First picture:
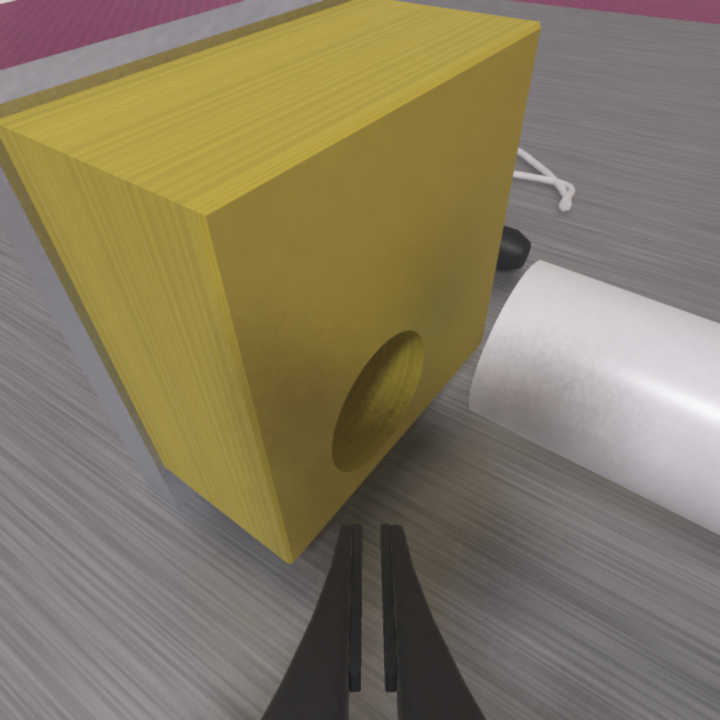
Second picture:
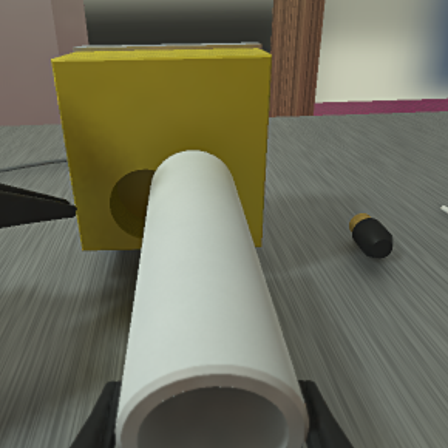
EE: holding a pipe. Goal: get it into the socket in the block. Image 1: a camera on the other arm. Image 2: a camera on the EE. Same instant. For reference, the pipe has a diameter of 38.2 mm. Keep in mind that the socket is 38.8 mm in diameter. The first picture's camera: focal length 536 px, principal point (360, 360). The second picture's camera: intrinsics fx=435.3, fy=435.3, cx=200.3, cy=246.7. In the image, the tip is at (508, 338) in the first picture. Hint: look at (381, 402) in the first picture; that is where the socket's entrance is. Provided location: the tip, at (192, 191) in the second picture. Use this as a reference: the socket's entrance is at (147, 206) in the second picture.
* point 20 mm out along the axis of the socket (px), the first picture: (452, 441)
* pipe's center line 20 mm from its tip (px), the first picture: (592, 374)
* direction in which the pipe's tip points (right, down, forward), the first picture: [-0.82, -0.41, 0.40]
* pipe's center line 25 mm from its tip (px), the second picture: (194, 214)
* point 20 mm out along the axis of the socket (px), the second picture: (143, 222)
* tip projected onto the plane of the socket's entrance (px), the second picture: (192, 177)
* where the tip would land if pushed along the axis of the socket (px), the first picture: (435, 306)

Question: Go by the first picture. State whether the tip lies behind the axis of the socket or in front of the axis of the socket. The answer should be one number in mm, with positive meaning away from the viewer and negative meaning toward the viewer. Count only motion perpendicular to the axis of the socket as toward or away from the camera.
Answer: 4

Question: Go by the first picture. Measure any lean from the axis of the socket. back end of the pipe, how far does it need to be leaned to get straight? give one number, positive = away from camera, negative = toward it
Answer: -2°

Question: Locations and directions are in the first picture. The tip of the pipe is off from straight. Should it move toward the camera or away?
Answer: away
